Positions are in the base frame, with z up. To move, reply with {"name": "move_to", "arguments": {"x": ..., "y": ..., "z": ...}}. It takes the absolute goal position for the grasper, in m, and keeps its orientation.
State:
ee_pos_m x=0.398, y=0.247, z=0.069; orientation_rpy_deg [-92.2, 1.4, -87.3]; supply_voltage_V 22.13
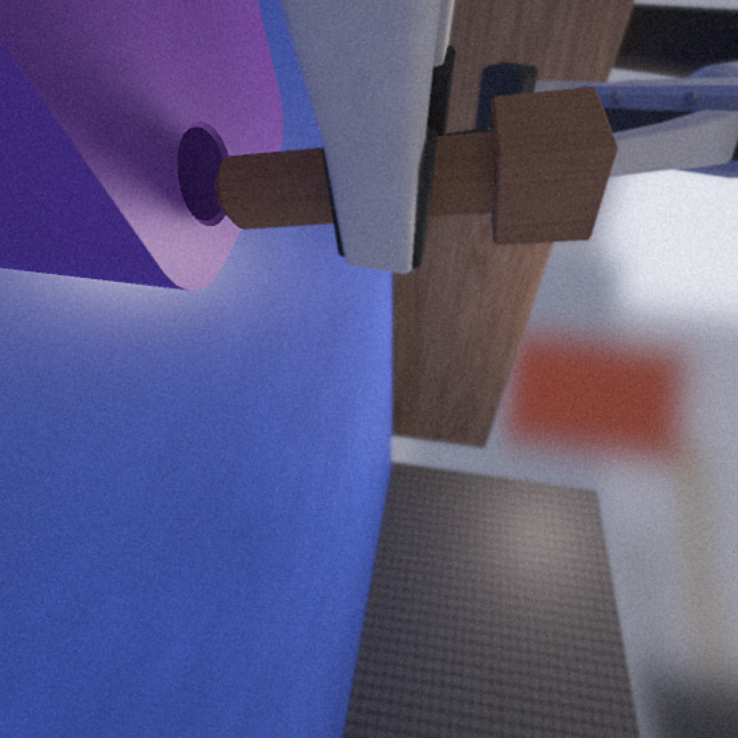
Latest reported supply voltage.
22.13 V
